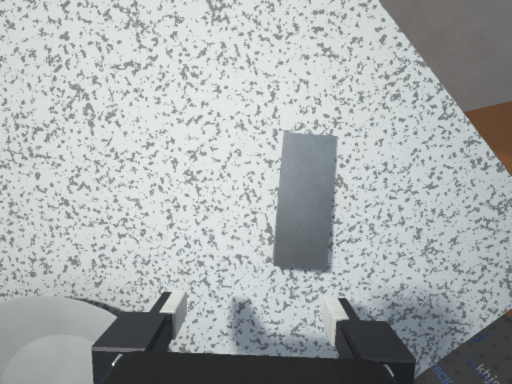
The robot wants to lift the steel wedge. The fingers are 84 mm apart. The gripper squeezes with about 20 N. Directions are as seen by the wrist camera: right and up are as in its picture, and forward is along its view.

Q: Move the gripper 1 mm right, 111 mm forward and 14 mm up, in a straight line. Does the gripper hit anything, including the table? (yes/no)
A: yes
